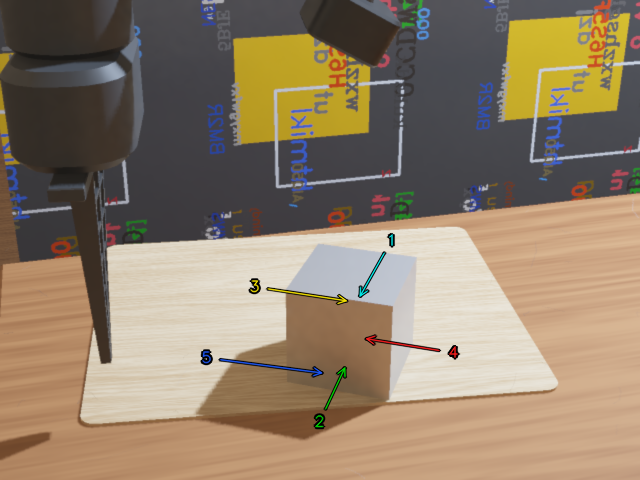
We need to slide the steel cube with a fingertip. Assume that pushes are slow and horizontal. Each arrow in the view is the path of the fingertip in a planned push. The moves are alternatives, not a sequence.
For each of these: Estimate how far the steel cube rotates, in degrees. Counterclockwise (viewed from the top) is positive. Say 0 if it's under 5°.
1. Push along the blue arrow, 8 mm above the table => 22
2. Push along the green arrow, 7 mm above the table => 0
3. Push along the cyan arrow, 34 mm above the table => 0
